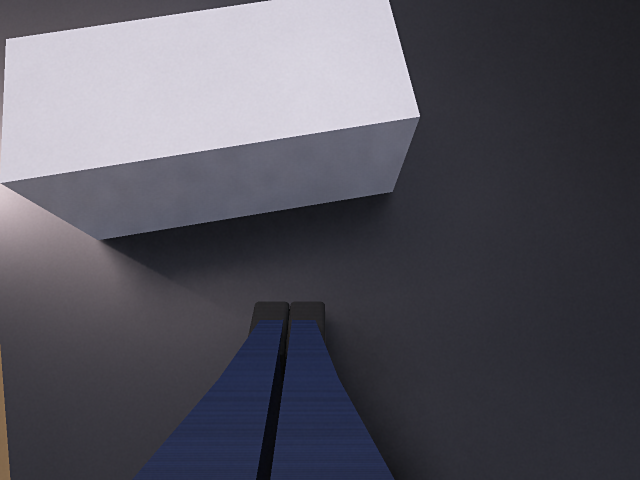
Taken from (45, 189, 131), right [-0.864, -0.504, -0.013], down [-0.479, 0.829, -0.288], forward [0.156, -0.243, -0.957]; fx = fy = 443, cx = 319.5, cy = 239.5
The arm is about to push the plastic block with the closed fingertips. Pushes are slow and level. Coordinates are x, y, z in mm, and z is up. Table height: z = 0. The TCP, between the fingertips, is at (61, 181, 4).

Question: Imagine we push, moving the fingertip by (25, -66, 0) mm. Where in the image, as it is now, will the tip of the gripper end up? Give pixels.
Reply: (330, 104)

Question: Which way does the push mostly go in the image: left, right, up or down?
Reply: up

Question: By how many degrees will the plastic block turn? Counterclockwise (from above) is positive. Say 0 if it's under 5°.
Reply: 36
